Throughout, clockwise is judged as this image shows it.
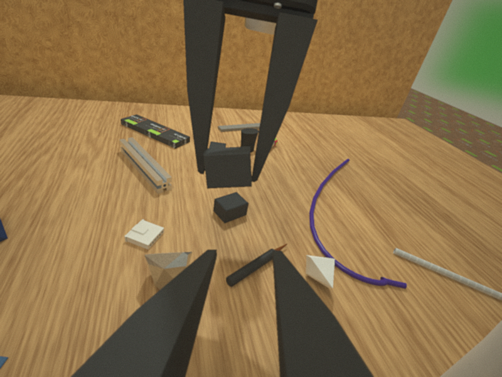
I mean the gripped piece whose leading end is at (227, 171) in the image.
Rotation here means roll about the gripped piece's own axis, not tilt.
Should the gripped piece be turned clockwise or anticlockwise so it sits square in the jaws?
clockwise
